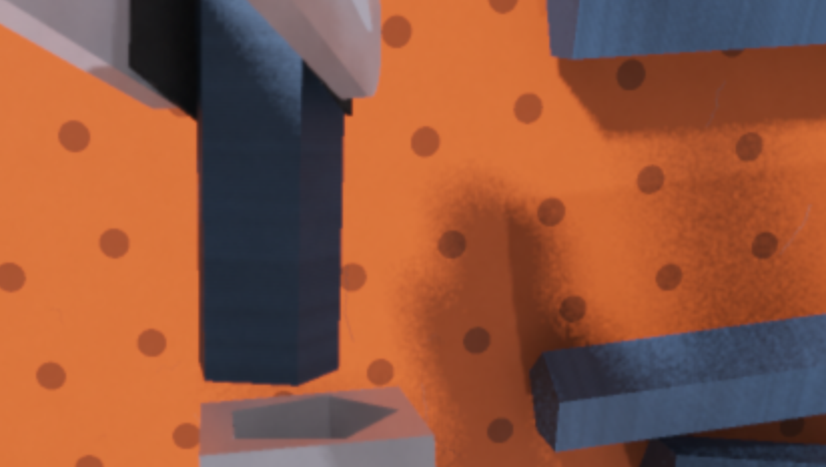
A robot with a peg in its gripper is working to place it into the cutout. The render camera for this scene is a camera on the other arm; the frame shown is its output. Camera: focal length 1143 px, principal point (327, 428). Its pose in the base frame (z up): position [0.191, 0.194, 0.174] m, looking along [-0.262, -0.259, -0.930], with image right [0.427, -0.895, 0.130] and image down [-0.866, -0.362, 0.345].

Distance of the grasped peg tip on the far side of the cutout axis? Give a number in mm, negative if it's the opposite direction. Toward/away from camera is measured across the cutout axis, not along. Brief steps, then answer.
Tip at (263, 371), cutout at (308, 417)
Gap along the axis ≈ 1.0 mm
Pushed straight in, it lands at (264, 378)
Its miss has a component of 42.4 px to the far side
Scale that way ≈ 1.92 px/mm
Offset = 42.4 / 1.92 = 22.1 mm
Answer: 22.1
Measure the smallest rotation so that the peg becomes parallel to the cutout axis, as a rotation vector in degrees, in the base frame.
[0, 0, 5]
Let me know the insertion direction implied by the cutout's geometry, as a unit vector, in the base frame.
[-0.87, -0.47, 0.10]
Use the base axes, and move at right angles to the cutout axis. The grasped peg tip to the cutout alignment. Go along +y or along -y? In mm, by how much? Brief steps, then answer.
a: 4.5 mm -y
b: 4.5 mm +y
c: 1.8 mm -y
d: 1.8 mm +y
Move right ≈ 4.9 mm, along [0.48, -0.87, 0.07]
Move to the far side ≈ -22.1 mm, along [-0.05, -0.11, -0.99]
y: 4.9 × -0.87 + -22.1 × -0.11 = -1.8 mm
Answer: c
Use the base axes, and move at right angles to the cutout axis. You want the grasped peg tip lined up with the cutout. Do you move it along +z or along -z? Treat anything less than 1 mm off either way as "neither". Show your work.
Move right ≈ 4.9 mm, along [0.48, -0.87, 0.07]
Move to the far side ≈ -22.1 mm, along [-0.05, -0.11, -0.99]
z: 4.9 × 0.07 + -22.1 × -0.99 = 22.2 mm
Answer: +z
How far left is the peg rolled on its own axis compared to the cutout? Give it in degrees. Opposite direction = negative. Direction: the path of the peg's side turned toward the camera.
-4
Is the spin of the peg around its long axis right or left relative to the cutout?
Right
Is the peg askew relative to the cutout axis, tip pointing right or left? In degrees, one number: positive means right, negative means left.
-5
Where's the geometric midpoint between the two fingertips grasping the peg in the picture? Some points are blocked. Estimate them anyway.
(275, 49)
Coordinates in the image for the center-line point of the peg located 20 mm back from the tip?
(264, 214)
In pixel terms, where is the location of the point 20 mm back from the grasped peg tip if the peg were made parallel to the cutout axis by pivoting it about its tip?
(251, 214)
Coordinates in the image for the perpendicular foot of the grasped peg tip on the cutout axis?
(307, 409)
